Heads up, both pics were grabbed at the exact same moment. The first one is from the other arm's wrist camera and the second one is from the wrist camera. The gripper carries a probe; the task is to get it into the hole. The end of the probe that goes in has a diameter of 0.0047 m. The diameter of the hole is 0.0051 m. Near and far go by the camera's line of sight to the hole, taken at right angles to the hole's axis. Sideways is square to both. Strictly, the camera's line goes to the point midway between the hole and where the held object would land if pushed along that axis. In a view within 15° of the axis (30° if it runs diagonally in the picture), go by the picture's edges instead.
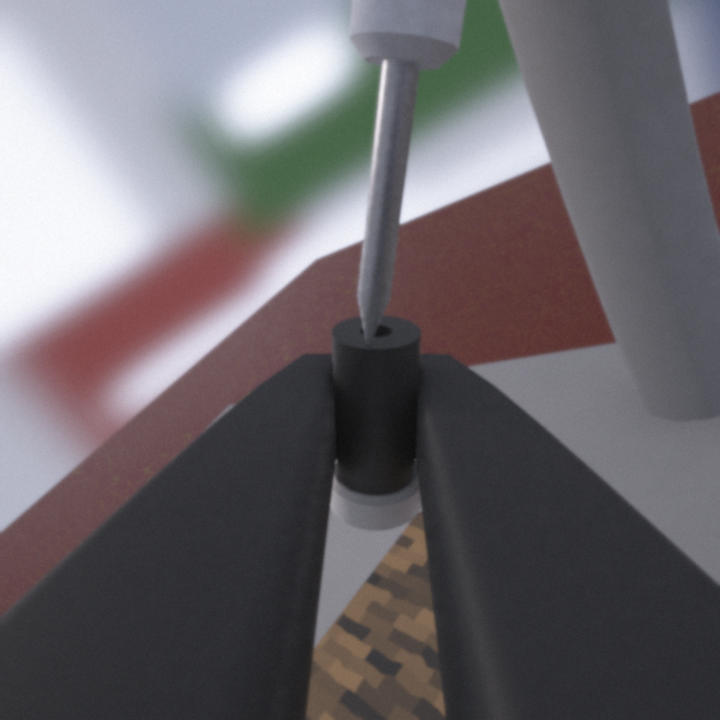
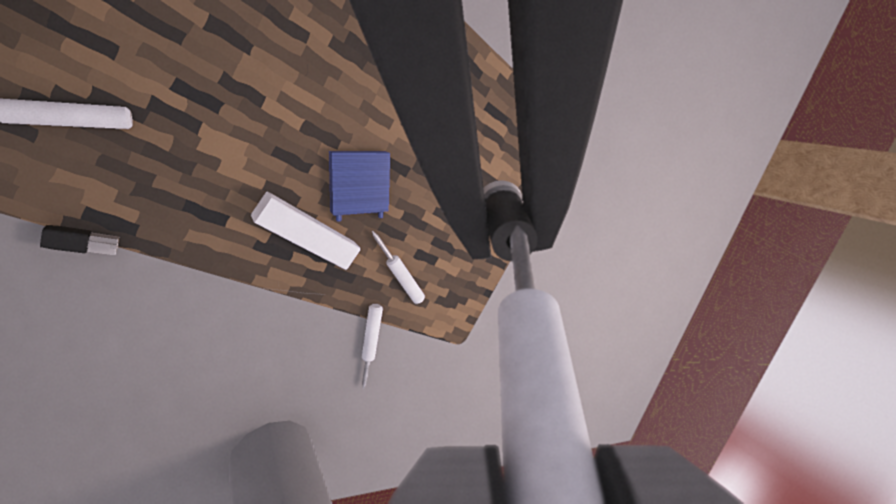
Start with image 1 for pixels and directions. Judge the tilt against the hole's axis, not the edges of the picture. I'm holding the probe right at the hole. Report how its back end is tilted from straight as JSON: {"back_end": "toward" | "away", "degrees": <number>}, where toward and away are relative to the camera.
{"back_end": "away", "degrees": 4.0}

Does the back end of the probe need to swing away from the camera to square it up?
No

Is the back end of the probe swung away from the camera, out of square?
Yes

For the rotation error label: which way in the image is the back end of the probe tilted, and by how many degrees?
Right, 6.6°

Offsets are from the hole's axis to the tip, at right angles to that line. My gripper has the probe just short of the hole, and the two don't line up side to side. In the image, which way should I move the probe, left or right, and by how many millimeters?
Right, 1.2 mm

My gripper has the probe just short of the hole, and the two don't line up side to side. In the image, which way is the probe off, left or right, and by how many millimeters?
Left, 1.2 mm

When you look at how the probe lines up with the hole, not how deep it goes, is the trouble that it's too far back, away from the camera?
No

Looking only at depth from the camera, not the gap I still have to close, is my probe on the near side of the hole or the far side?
It's on the near side.

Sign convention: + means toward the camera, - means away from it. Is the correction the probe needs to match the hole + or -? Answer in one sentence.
The correction is -.
